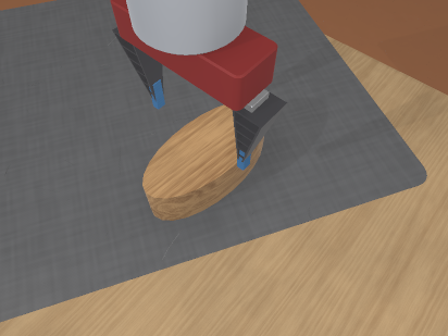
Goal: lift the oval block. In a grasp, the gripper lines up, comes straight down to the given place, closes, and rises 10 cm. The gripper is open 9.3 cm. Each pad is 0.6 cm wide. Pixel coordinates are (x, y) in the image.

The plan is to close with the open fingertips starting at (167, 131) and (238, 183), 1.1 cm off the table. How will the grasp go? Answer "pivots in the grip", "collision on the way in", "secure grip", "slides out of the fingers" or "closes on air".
secure grip
